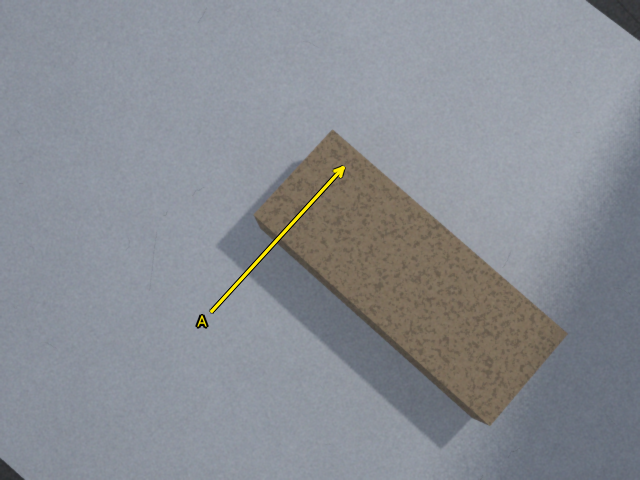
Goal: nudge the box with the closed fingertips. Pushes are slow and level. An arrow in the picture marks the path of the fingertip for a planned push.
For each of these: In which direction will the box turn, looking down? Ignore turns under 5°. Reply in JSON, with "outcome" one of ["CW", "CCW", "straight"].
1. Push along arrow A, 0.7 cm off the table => {"outcome": "CW"}
